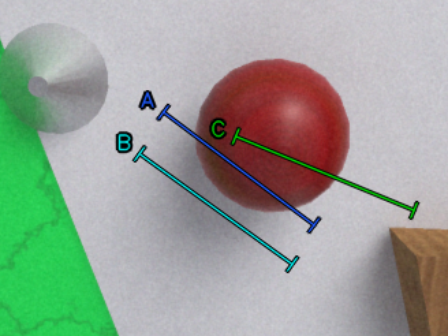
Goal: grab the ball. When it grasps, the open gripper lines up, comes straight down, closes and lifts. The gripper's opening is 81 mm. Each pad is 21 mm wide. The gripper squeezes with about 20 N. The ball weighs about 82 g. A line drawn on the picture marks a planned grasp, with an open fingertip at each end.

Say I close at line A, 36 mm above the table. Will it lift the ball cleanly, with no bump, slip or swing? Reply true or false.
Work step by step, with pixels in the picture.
Open fingertips: [163, 112] and [314, 225]
Way in: clear.
The fingers overlap it by 26 mm from their tips.
Width at the pads: 59 mm
Once gripped, the pads press on it about 20° from head-on.
Weight: about 82 g
Center of mass: [271, 135], 19 mm horizontally from the middle of where it's gripped
The pads can hold that.
Answer: true
